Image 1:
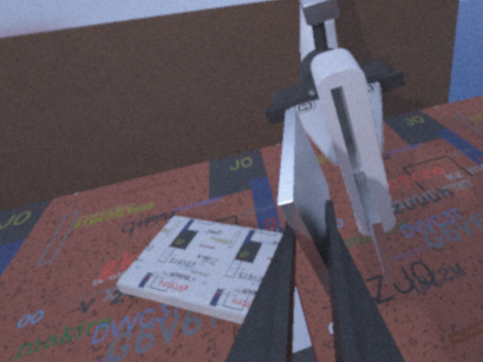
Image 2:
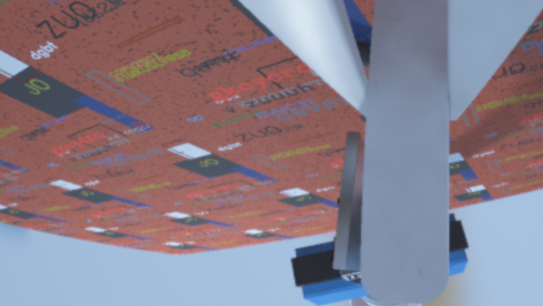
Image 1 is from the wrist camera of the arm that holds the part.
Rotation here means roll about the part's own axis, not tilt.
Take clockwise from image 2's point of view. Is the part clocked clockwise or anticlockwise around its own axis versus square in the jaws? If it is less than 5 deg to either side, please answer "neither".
clockwise

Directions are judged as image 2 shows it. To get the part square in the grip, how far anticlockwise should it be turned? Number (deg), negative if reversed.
+18.1

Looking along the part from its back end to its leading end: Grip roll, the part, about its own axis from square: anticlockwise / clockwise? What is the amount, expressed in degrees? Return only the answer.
anticlockwise, 18.1 deg

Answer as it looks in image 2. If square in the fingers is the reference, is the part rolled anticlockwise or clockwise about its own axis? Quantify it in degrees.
clockwise, 18.1 deg
